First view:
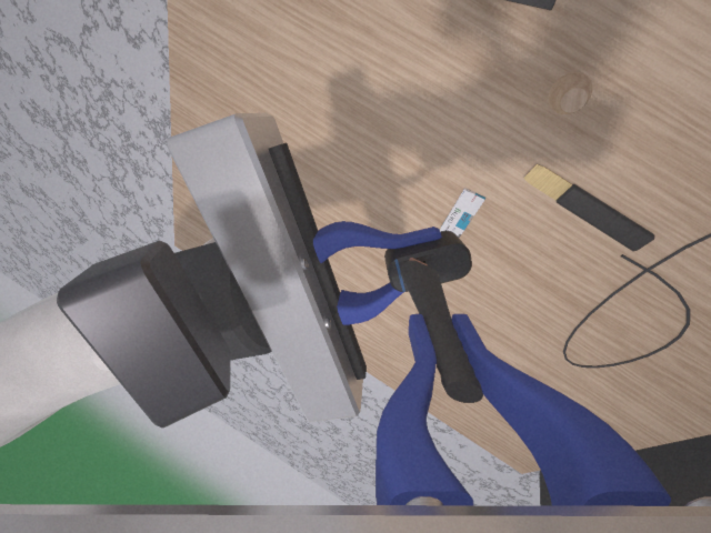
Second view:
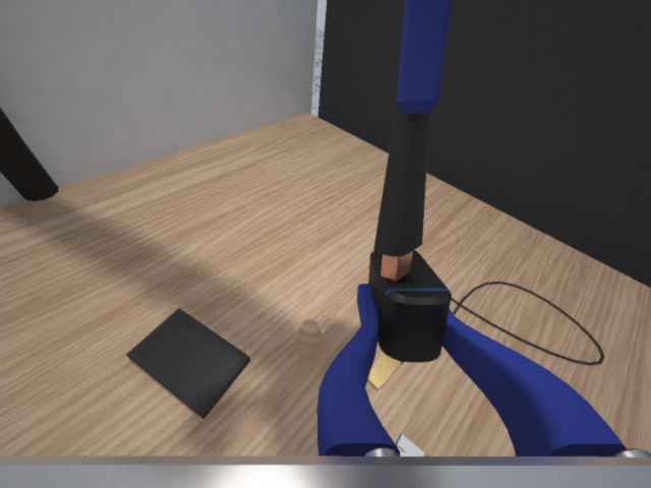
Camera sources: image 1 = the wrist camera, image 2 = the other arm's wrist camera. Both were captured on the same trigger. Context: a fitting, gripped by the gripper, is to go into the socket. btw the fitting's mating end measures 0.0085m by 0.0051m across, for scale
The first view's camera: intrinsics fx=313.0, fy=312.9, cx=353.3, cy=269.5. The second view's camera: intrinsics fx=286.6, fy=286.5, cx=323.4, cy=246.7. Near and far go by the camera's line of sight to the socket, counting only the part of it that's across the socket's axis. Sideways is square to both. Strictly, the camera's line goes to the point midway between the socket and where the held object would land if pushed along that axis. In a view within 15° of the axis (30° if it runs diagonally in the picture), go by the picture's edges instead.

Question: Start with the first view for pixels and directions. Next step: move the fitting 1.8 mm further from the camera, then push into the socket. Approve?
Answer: No. Turn the fitting 42 degrees anticlockwise, as seen from its tail end. Then make that move, and push it straight in.

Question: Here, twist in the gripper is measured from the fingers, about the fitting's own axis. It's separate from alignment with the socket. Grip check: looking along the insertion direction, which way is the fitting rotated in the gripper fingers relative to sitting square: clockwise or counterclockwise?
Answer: Clockwise

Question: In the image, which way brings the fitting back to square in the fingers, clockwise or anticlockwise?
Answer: anticlockwise
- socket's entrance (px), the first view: (416, 268)
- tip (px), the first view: (416, 265)
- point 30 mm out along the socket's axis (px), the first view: (431, 304)
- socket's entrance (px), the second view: (401, 275)
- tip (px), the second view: (395, 273)
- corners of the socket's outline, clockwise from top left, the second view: (389, 269), (407, 269), (415, 283), (396, 283)
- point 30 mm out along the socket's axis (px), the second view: (413, 168)
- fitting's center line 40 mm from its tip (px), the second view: (411, 121)
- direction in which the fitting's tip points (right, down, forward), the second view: [0.00, 0.93, 0.37]
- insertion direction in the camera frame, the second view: [0.00, 0.93, 0.36]
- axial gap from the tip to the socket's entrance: 0.7 mm
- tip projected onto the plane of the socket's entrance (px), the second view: (395, 275)
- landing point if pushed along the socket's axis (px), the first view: (416, 264)
